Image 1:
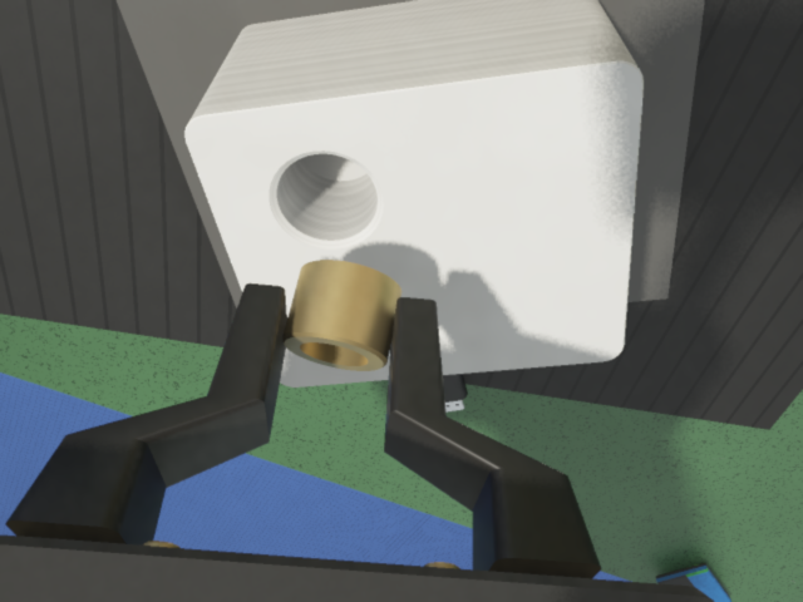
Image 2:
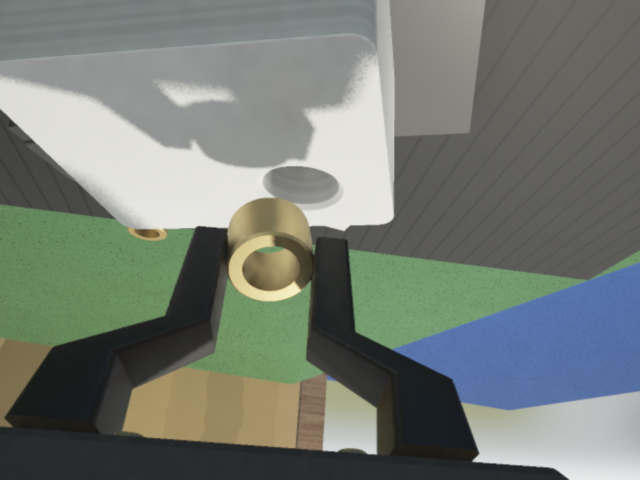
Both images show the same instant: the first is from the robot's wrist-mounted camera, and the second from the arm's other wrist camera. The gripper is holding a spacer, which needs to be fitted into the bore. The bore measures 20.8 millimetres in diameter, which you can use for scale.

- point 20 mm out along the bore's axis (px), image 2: (294, 257)
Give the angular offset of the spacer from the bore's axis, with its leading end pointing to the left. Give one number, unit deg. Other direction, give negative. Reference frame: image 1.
-4.4
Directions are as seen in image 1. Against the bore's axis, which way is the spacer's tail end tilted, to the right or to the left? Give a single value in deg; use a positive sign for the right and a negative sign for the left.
-4.4
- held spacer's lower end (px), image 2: (269, 232)
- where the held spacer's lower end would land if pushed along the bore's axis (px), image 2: (275, 173)
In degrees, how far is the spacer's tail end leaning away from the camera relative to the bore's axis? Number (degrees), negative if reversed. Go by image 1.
+30.0
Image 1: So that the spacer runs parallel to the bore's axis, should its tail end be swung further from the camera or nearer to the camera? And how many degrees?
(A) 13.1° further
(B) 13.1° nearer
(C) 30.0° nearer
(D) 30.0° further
C
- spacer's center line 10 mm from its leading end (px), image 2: (270, 256)
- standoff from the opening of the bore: 16.8 mm
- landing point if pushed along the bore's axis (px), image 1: (357, 233)
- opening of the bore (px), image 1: (326, 202)
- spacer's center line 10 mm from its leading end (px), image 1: (339, 331)
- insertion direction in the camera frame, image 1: [0.03, -0.64, 0.77]
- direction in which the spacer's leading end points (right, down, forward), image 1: [0.19, -0.92, 0.35]
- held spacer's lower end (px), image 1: (351, 282)
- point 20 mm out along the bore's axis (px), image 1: (314, 261)
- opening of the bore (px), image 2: (300, 189)
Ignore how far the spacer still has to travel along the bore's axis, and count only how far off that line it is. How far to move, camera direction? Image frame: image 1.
6.2 mm toward the camera.
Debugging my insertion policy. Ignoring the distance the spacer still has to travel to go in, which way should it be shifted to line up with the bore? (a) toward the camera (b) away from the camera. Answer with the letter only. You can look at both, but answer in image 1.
a
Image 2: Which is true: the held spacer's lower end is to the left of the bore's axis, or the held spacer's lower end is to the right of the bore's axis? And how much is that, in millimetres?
left, 6.9 mm
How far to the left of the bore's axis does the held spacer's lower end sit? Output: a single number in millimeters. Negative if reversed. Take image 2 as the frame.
+6.9
